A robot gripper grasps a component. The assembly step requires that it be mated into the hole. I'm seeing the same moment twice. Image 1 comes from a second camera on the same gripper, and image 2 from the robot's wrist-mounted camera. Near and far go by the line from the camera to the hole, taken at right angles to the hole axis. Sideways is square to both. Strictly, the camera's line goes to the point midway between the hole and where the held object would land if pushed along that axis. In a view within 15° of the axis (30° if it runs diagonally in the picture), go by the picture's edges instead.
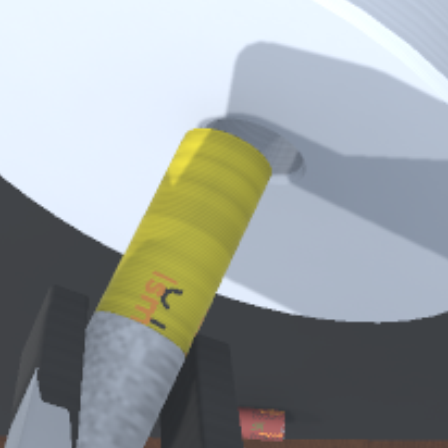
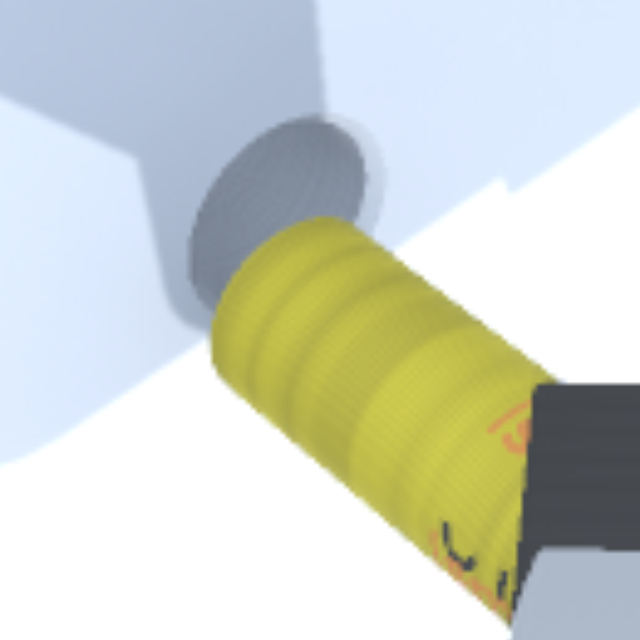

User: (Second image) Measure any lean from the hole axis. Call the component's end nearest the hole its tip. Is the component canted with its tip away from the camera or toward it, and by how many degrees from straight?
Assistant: Tip toward the camera, 1.7°

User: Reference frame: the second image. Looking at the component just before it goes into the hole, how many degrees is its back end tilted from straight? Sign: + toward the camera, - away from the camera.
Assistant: -1.7°

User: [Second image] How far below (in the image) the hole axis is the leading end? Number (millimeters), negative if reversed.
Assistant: 4.5

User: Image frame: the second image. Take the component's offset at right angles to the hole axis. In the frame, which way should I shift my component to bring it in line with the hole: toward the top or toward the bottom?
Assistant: top
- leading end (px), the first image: (228, 154)
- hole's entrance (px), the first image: (254, 152)
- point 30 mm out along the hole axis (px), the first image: (175, 321)
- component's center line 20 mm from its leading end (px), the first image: (172, 269)
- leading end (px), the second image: (289, 304)
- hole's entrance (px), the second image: (290, 220)
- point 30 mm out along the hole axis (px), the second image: (568, 452)
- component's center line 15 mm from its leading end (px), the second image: (429, 416)
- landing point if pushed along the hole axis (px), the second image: (258, 277)
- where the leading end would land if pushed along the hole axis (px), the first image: (238, 134)

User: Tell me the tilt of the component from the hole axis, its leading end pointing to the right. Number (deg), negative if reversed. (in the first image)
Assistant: 0.6

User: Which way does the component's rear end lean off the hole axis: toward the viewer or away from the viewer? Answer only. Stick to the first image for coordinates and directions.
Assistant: away
